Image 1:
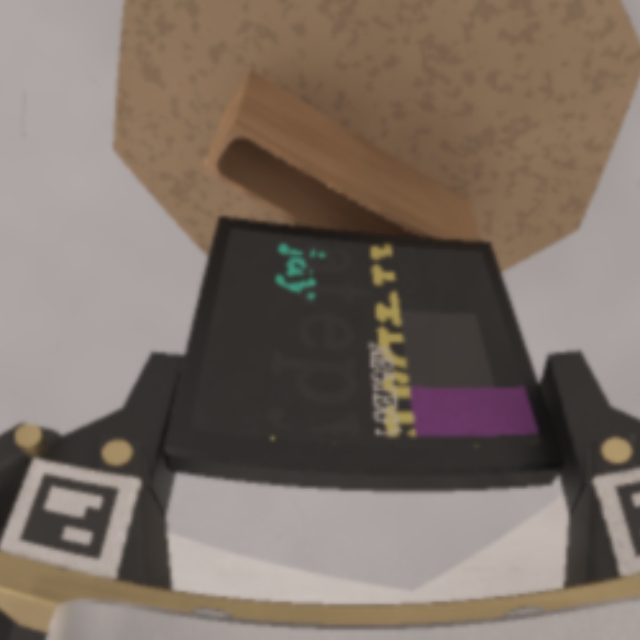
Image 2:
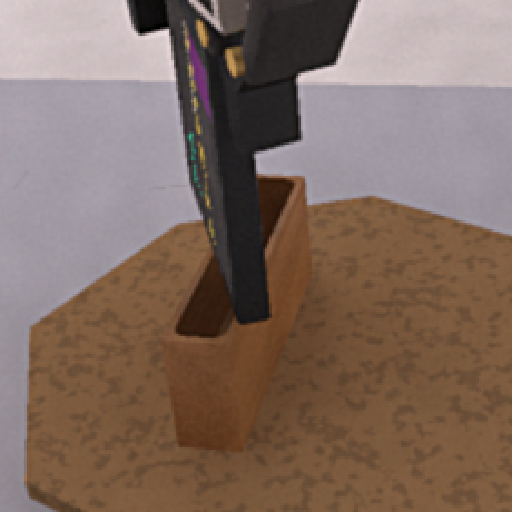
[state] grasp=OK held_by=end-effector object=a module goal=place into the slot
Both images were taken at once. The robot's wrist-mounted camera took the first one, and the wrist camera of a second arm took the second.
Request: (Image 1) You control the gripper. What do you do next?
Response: Roll the module 26° clockwise, as seen from its back end. Shift the module 3 mm towards the camera. Then slide it straight in.
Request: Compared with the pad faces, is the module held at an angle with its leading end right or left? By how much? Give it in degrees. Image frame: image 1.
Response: 2° left
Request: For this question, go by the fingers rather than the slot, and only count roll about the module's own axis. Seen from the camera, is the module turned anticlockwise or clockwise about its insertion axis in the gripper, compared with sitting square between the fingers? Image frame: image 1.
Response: Clockwise
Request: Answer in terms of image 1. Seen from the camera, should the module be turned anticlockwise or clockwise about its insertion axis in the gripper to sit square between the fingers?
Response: Anticlockwise
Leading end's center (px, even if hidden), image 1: (355, 241)
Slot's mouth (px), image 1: (352, 224)
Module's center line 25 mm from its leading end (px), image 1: (360, 318)
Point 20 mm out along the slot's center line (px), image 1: (353, 281)
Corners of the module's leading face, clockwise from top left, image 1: (222, 216), (487, 241), (481, 259), (221, 234)
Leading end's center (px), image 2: (227, 245)
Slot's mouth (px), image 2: (240, 249)
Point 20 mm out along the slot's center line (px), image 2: (231, 172)
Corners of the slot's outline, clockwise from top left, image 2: (253, 176), (297, 179), (223, 339), (170, 335)
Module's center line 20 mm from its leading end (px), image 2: (217, 168)
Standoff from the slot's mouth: 2 mm
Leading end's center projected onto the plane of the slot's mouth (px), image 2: (228, 254)
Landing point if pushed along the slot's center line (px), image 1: (355, 234)
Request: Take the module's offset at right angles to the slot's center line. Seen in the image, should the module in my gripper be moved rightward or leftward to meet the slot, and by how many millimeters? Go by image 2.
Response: Rightward, 3 mm
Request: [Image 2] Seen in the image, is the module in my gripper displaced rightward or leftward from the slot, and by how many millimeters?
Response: Leftward, 3 mm
